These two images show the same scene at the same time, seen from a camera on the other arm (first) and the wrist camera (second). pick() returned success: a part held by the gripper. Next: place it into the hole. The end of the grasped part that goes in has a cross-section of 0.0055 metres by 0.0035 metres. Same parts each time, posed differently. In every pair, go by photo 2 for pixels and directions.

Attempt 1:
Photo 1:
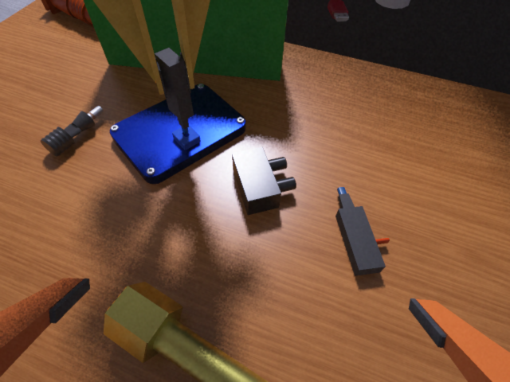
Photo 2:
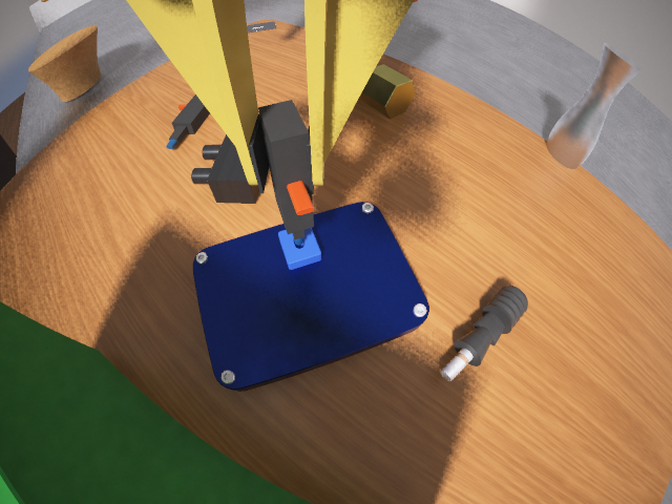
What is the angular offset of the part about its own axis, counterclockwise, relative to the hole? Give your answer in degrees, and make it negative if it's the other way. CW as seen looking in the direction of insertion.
0

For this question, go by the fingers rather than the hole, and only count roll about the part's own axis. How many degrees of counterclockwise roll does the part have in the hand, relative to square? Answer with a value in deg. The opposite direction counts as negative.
+21

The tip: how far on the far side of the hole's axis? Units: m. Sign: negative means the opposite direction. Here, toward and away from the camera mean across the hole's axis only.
0.000

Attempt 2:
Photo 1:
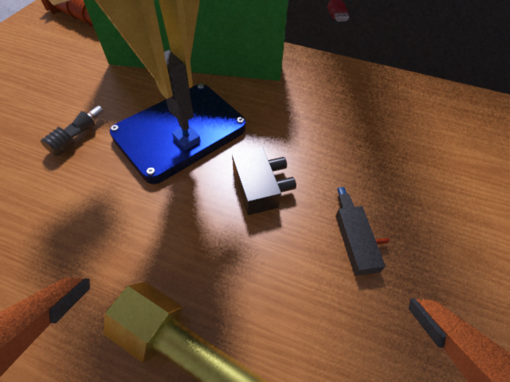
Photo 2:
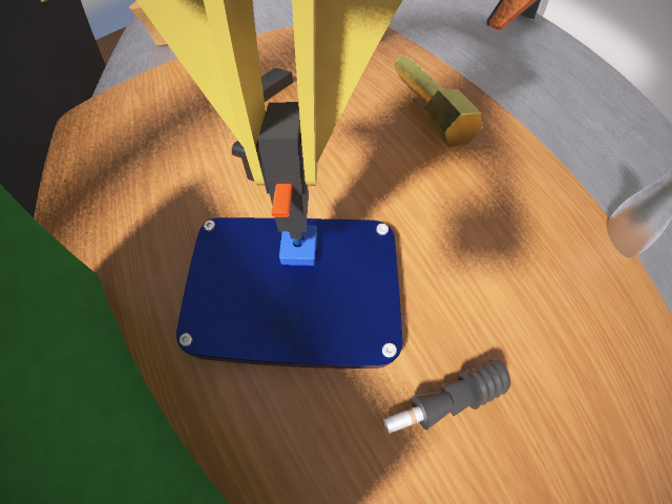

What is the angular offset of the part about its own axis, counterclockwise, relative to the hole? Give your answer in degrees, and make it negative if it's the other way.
0

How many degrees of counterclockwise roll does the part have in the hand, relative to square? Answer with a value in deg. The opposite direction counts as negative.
0

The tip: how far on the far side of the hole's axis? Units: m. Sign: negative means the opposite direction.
0.000

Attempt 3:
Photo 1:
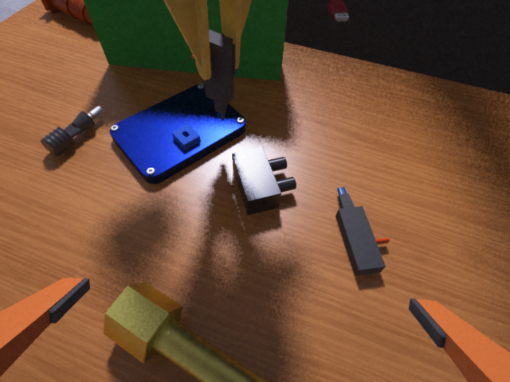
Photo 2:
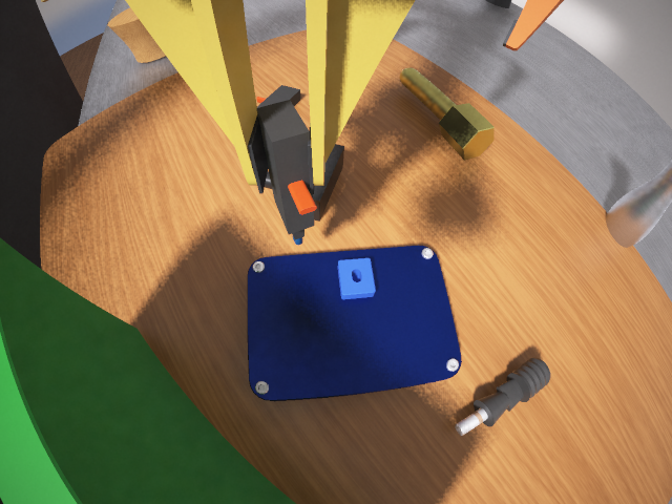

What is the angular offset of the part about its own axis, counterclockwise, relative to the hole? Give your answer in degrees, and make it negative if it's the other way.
+17

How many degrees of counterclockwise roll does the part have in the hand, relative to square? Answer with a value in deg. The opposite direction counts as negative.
+24

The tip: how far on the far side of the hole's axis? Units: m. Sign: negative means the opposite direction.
+0.010
